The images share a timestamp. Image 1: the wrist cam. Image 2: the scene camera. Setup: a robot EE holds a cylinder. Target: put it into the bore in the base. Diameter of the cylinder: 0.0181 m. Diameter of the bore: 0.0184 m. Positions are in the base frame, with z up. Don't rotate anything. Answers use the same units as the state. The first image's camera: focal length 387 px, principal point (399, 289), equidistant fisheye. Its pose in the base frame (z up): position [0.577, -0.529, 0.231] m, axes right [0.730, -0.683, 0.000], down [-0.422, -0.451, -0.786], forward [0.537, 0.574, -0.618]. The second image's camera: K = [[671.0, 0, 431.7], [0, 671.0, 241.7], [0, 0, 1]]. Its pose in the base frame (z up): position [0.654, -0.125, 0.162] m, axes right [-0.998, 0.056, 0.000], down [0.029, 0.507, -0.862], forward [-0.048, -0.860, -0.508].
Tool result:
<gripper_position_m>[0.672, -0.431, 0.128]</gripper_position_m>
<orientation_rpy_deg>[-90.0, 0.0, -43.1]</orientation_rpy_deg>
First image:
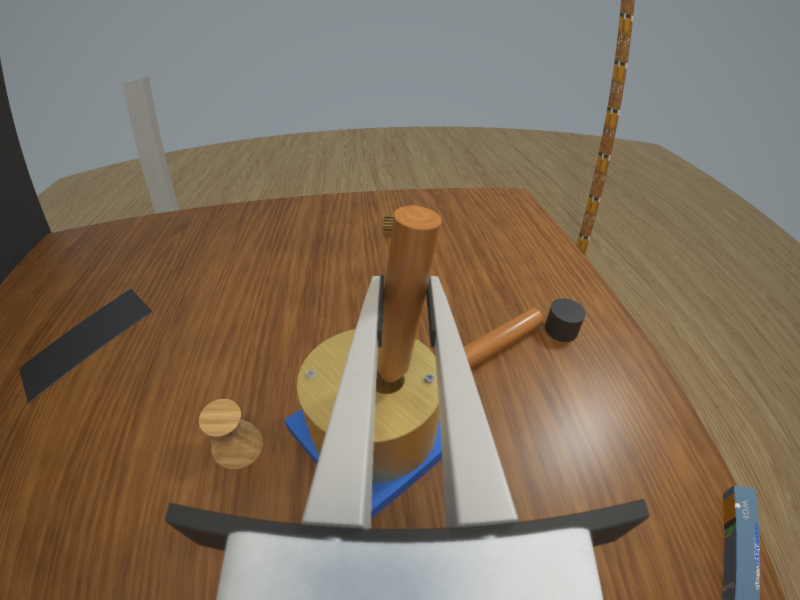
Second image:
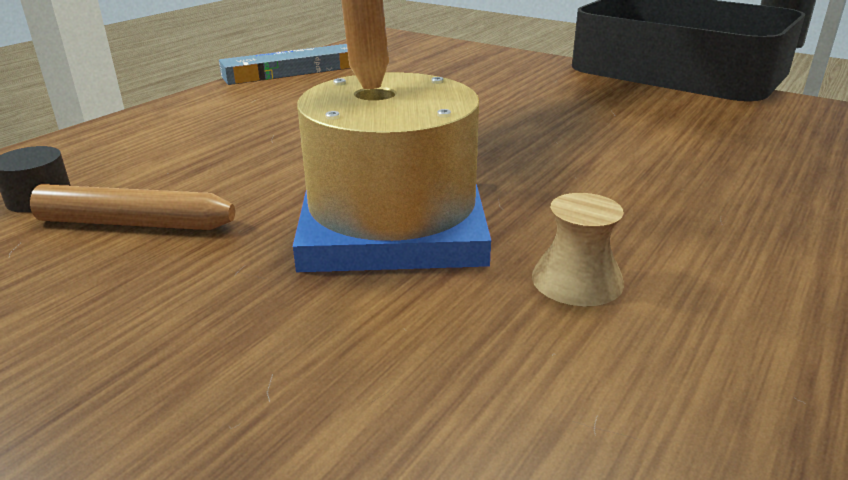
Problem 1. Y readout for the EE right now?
-0.431

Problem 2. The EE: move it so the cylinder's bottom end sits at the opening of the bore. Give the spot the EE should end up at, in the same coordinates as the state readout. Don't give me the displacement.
[0.671, -0.430, 0.125]
